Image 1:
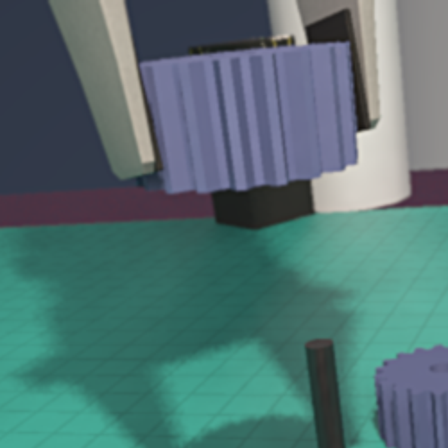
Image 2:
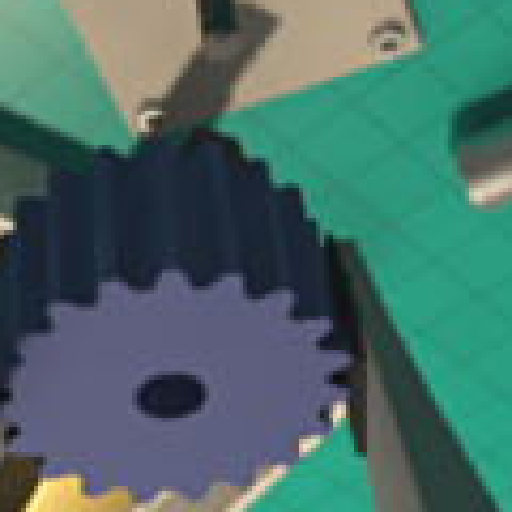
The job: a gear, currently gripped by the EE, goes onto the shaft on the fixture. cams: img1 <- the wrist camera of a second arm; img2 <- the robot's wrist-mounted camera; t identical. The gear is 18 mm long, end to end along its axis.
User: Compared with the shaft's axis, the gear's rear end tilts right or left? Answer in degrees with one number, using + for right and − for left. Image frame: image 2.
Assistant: 1

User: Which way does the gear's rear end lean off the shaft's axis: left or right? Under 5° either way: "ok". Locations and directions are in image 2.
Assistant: ok

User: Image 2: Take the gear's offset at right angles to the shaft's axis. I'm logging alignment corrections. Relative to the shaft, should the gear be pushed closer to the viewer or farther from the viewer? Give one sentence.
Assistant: It should be pushed closer to the viewer.

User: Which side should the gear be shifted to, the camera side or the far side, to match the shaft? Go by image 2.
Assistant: The camera side, 2 mm.
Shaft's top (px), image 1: (319, 343)
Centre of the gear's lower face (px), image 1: (248, 171)
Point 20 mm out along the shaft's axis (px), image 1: (305, 235)
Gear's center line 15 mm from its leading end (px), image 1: (235, 73)
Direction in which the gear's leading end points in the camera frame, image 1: [0.09, 0.91, 0.40]
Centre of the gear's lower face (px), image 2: (157, 257)
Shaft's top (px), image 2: (222, 44)
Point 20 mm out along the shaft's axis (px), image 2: (239, 153)
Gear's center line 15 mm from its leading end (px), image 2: (168, 373)
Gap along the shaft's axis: 33 mm
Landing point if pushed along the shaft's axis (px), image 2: (143, 63)
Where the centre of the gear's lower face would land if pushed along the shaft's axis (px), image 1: (275, 361)

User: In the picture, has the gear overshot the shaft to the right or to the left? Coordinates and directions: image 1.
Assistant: It has overshot to the left.

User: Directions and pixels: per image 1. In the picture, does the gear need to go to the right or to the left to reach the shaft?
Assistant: It needs to go to the right.
